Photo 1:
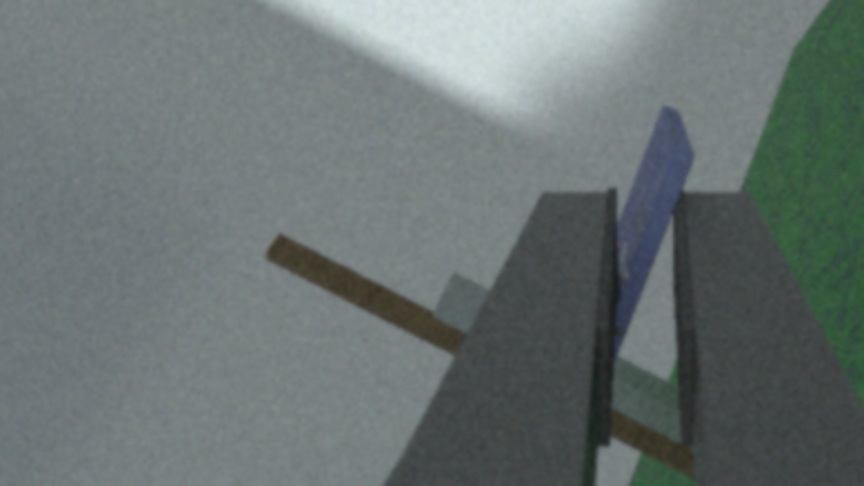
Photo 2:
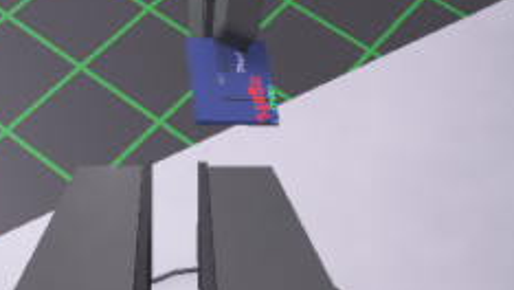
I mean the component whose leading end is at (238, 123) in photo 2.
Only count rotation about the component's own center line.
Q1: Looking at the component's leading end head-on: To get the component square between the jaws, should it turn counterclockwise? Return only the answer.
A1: No
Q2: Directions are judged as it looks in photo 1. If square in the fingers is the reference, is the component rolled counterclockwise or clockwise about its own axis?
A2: Clockwise
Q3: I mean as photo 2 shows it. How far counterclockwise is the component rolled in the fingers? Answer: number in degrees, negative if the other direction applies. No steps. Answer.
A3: +21
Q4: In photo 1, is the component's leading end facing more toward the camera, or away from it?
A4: Away
